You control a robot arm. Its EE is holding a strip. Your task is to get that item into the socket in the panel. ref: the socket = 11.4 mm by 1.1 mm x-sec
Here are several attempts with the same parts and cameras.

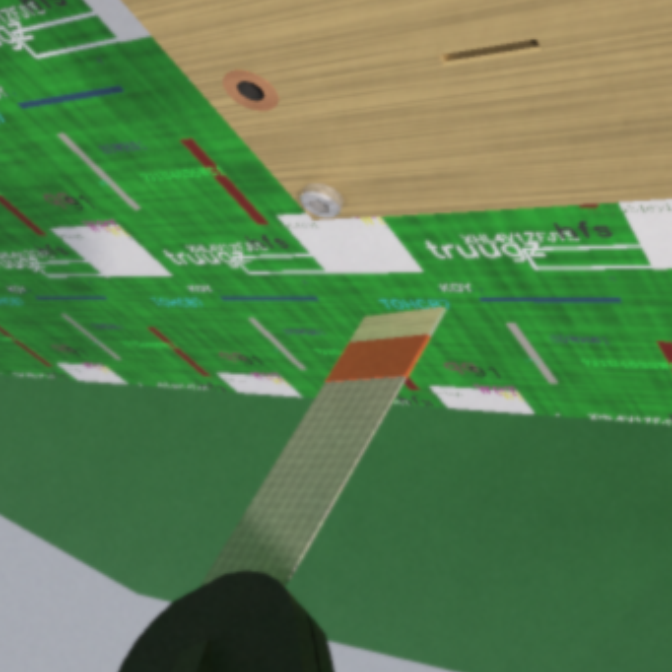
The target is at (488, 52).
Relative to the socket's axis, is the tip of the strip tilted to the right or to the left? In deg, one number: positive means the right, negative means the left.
8.6

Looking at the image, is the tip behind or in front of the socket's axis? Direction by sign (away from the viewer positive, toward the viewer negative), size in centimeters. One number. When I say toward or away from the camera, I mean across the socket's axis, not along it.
0.72

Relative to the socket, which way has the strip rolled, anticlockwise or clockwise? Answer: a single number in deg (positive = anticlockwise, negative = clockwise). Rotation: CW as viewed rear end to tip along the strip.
7.4

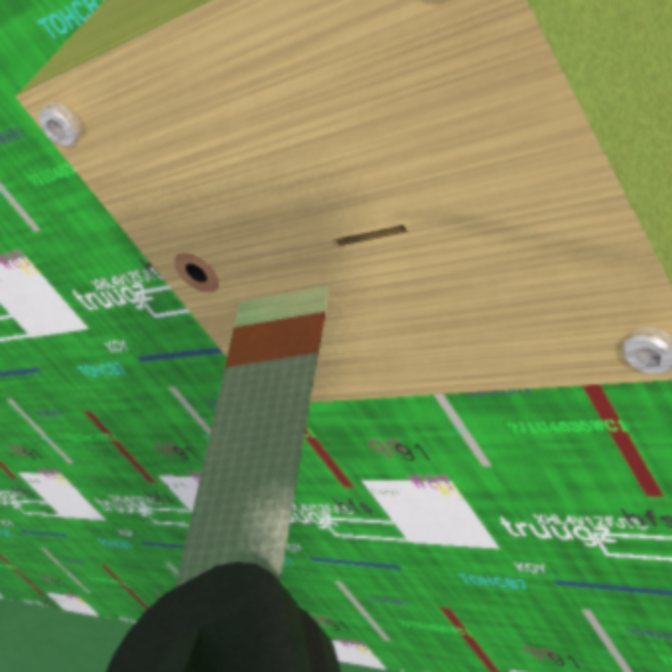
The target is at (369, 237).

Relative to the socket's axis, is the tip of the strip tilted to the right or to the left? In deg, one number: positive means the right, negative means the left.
-17.1

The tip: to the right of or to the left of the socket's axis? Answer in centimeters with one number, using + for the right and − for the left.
-0.44

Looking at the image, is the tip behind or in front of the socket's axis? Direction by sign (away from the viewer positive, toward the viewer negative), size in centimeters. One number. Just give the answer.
-0.52

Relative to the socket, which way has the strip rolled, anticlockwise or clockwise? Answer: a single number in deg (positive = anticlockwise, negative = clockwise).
-16.1

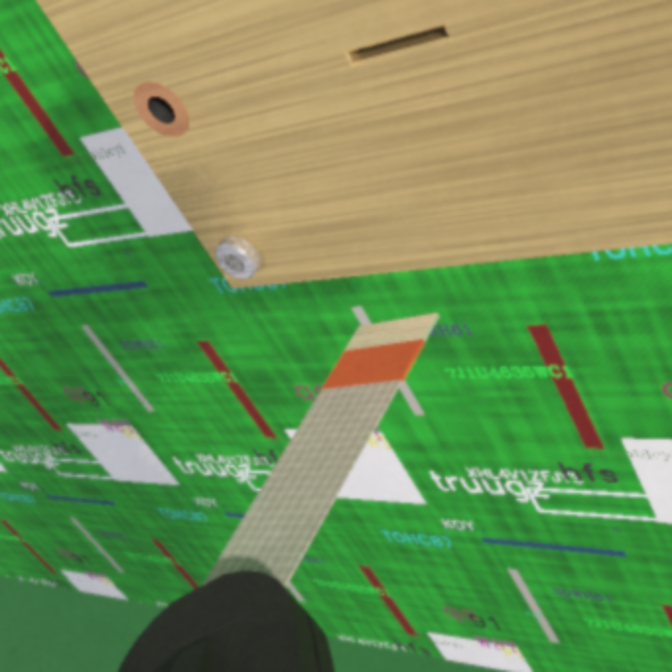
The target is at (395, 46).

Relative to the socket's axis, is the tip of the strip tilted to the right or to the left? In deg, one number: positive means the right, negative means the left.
-0.2

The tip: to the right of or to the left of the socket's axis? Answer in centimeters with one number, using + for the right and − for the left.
1.56

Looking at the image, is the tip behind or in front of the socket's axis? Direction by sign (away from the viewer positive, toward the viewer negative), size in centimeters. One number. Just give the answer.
2.04

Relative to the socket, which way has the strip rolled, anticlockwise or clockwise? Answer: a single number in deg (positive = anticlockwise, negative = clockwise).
4.3

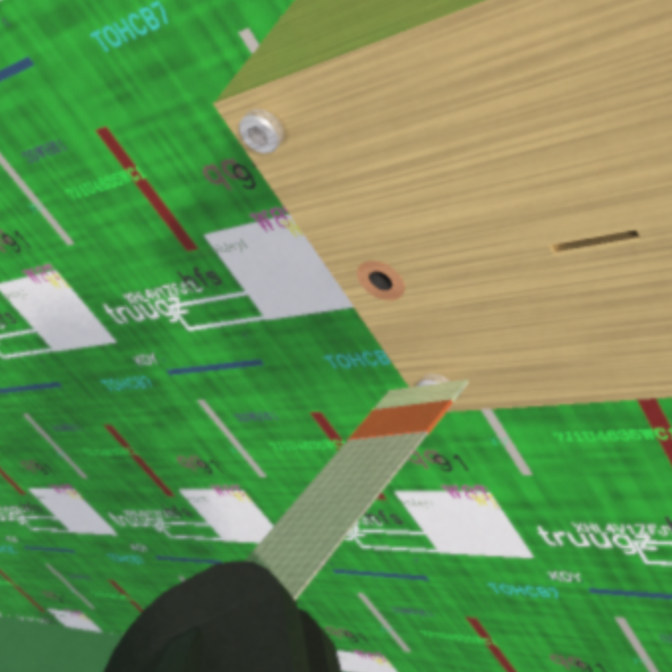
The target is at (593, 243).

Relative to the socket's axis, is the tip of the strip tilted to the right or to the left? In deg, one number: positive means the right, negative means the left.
6.8

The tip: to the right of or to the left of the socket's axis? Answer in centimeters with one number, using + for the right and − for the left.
-0.91

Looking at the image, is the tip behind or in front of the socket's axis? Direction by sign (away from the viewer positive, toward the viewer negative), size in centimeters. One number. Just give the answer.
0.11

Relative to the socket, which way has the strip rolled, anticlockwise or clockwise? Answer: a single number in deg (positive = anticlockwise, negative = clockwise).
0.8

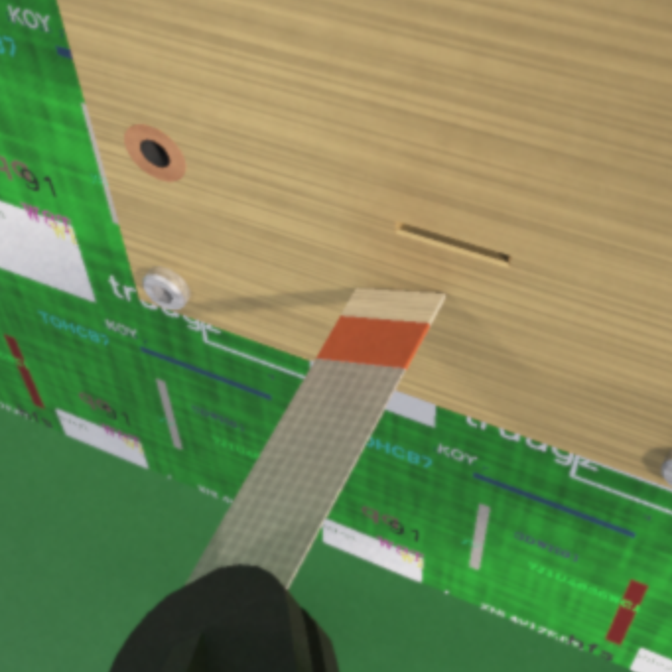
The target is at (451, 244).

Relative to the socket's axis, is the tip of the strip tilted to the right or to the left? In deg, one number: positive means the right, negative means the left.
-0.9

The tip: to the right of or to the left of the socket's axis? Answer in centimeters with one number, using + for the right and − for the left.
-0.21

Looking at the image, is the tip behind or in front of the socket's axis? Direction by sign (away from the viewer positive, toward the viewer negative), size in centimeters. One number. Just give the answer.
1.04

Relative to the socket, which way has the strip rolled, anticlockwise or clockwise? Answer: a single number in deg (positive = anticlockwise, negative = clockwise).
20.4
